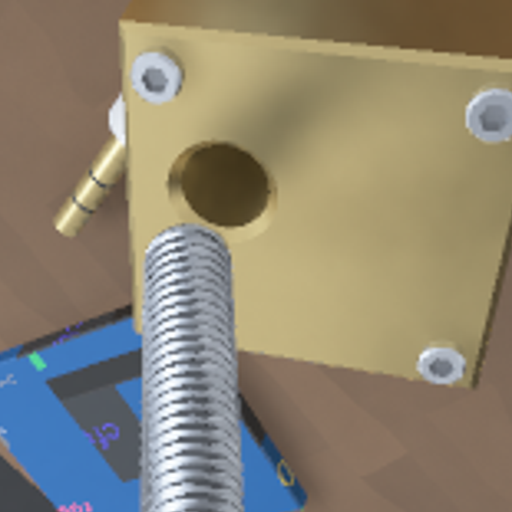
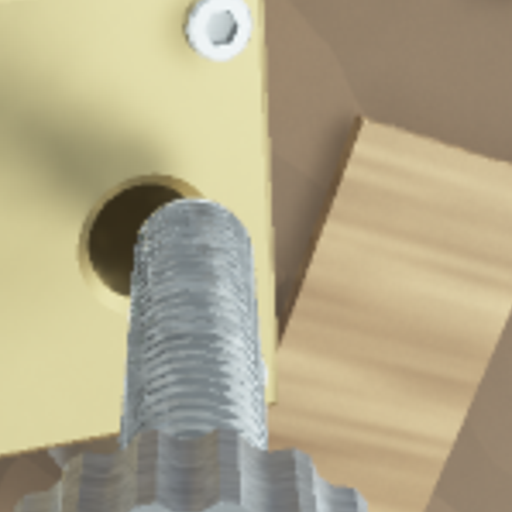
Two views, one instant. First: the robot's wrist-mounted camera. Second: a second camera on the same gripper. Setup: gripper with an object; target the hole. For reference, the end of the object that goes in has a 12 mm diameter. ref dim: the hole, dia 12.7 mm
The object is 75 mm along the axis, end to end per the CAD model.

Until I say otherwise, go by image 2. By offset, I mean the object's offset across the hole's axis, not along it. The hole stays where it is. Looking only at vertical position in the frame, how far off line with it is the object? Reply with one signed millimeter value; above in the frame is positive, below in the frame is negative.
+3.1 mm

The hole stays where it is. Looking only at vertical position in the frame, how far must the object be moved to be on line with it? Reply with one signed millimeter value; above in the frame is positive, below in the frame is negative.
-3.1 mm

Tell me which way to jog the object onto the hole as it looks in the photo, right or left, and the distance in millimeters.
Left, 1.6 millimeters

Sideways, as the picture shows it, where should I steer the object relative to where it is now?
Further left

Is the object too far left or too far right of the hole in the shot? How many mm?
Right, 1.6 mm

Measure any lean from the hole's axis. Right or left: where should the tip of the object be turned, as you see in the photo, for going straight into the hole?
left

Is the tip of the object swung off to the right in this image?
Yes.
